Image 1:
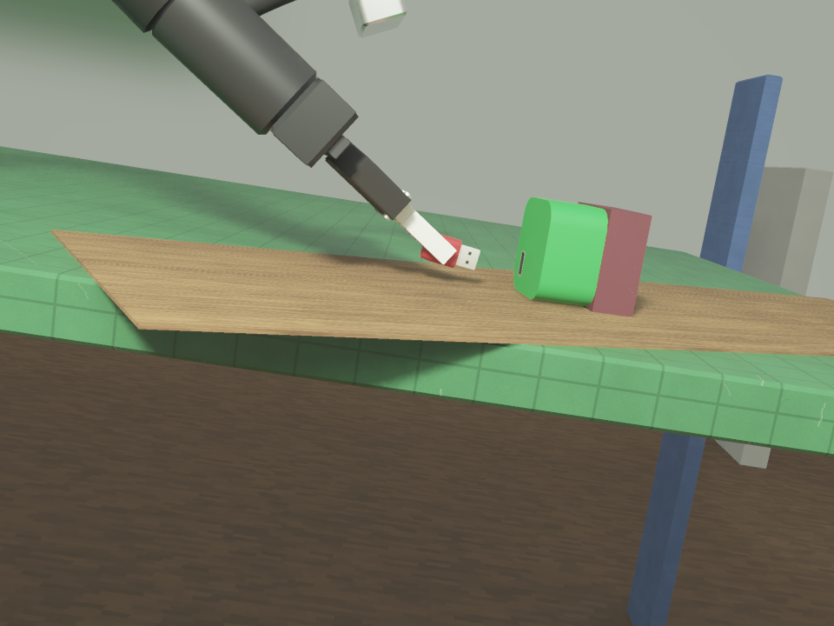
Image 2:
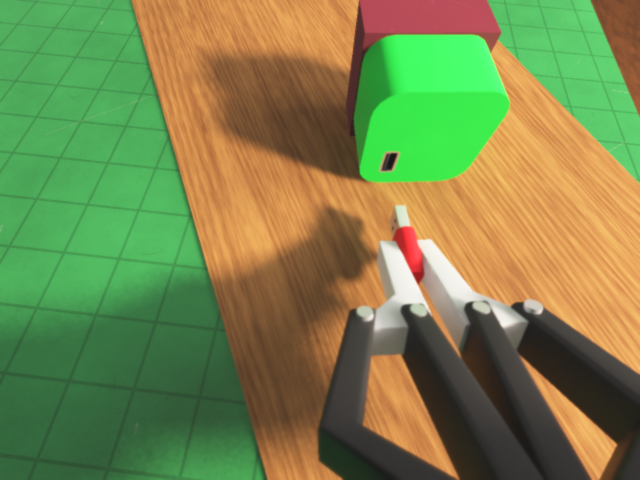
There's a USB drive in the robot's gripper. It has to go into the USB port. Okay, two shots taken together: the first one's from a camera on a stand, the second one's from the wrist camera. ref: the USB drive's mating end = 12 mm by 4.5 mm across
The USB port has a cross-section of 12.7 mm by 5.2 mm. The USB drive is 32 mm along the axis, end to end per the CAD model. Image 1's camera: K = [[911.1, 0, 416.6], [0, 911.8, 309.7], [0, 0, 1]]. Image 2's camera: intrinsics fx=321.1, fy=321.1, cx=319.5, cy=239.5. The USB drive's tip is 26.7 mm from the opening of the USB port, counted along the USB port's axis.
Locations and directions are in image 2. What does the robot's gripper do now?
Swing the USB drive's tail end 2° left and 8° to the far side, pivoting on its tip. Move the USB drive 1.5 mm to the near side. Then guide it straight in.

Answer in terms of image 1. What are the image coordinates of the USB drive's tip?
[476, 260]

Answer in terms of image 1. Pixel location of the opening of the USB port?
[521, 263]

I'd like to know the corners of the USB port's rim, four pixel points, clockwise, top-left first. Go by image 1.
[522, 252], [524, 253], [520, 274], [518, 273]

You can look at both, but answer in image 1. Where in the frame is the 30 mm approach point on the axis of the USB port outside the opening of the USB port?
[471, 256]

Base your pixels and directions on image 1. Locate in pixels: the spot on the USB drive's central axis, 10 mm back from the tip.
[460, 255]

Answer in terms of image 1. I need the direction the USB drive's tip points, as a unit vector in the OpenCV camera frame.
[0.95, 0.26, 0.20]

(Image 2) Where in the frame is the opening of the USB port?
[389, 162]

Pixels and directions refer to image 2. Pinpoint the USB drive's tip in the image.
[396, 213]

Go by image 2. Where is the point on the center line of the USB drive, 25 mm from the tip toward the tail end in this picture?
[408, 264]

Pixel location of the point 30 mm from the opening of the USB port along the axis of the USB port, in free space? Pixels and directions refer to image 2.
[398, 218]

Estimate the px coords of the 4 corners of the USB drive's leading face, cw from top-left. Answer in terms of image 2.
[394, 205], [405, 204], [398, 221], [389, 222]

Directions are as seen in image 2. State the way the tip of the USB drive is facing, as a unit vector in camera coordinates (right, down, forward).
[-0.05, -0.84, 0.55]

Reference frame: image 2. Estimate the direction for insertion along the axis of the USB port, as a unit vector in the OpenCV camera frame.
[-0.05, -0.91, 0.42]

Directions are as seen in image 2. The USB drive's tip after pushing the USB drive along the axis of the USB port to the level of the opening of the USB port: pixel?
[388, 164]

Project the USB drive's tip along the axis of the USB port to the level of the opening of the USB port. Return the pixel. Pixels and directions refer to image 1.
[521, 266]
